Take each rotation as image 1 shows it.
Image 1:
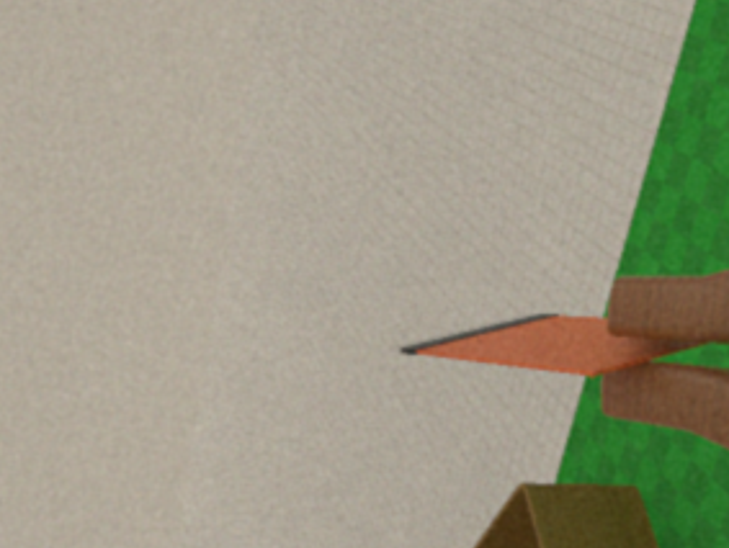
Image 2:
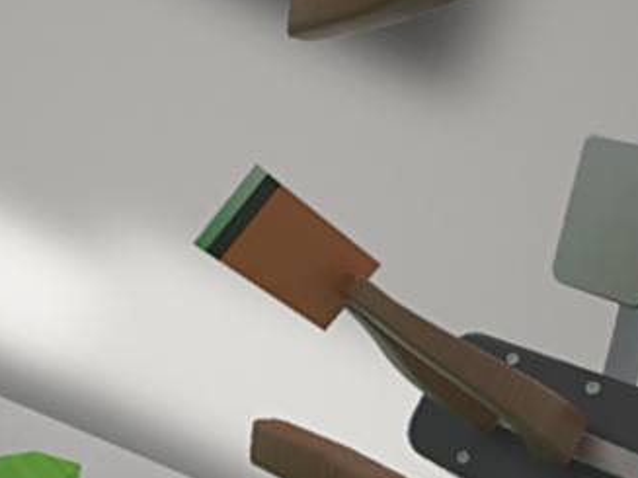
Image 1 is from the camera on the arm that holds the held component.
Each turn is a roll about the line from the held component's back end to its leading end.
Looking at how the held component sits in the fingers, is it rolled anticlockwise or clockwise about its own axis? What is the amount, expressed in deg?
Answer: 17° anticlockwise
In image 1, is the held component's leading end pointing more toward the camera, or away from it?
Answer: away
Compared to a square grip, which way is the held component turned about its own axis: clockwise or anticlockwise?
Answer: anticlockwise
